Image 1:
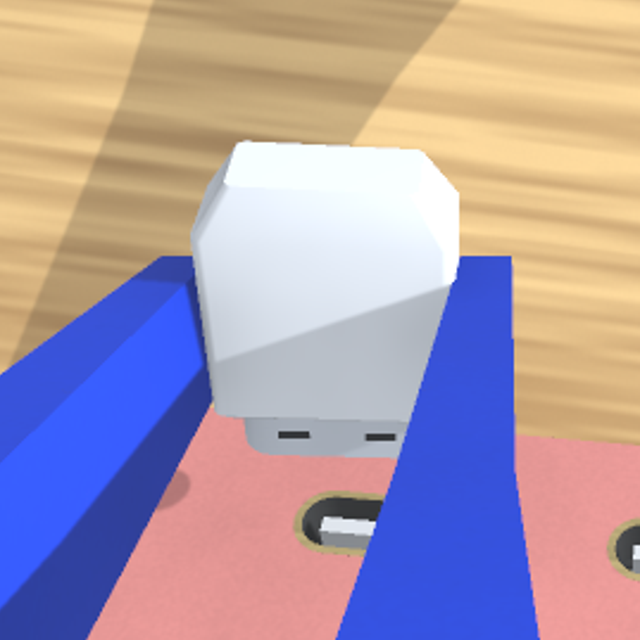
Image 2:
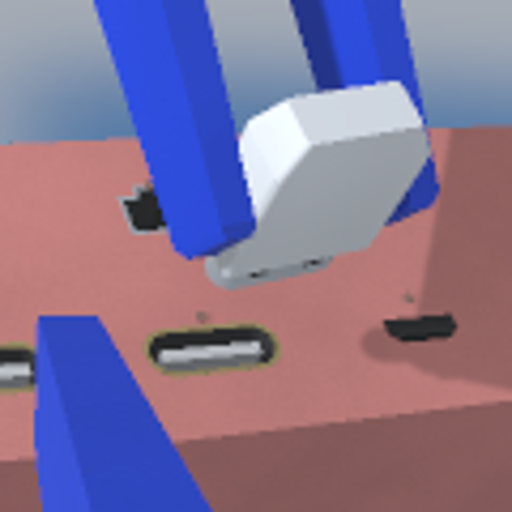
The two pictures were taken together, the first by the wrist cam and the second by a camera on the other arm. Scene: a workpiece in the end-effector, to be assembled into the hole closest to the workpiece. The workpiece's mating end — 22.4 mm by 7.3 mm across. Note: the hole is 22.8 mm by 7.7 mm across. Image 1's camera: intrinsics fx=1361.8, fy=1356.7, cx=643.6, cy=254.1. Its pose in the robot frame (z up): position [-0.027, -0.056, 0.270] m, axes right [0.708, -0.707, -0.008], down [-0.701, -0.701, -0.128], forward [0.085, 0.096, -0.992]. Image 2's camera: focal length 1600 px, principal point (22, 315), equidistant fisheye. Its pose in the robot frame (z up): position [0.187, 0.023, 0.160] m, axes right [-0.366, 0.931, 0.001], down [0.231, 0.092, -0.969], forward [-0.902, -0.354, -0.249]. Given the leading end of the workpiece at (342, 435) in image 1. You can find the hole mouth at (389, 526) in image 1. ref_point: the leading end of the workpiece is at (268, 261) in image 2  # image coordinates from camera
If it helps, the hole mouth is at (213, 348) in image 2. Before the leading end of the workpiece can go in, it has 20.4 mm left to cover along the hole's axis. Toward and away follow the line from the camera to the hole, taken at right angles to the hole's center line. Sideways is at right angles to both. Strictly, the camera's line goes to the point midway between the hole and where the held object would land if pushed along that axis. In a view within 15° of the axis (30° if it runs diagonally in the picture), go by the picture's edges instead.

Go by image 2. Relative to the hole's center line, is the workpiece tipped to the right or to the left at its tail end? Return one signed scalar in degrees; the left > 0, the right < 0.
-3

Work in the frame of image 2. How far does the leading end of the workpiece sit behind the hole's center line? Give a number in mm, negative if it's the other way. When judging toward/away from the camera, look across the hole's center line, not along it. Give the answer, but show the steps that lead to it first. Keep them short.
Image 2: leading end at (268, 261), hole at (213, 348)
Image 1: leading end at (342, 435), hole at (389, 526)
Let g be the gap along the axis, d the offset away from image 2's camera, and s the offset to the right in image 2
s ≈ 1.7 mm
In image 2 it looks 16.1 mm out along the axis: 0.66 g + 0.75 d = 16.1
In image 1 it looks 11.5 mm out along the axis: 0.58 g - 0.43 d + 0.69 s = 11.5
Solving: g = 20.4 mm, d = 3.5 mm
=> +3.5

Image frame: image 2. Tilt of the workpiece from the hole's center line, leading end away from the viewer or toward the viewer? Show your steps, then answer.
If it were straight, the workpiece would be seen about 45° from end-on
It's seen about 39° from end-on
Its tail end leans 45 - 39 = 6° toward the viewer, so its leading end points away from the viewer
=> Away

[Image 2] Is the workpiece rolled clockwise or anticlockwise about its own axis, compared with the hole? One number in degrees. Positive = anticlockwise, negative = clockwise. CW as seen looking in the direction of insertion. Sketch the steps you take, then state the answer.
Across its leading end, its midline runs from (259, 242) to (277, 280)
Matched to the hole, that would run from (261, 242) to (275, 281)
So it's rolled about 7° anticlockwise
=> +7
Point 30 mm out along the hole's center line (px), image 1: (368, 375)
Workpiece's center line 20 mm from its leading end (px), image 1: (335, 307)
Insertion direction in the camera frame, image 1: [-0.05, 0.72, 0.69]
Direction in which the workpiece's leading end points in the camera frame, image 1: [-0.09, 0.79, 0.61]
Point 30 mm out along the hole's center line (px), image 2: (270, 231)
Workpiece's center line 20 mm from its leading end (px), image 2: (311, 188)
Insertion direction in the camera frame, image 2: [-0.20, 0.61, 0.77]
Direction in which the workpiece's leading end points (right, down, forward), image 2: [-0.19, 0.51, 0.84]
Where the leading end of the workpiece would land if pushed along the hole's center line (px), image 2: (229, 339)
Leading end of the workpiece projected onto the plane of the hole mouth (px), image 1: (359, 534)
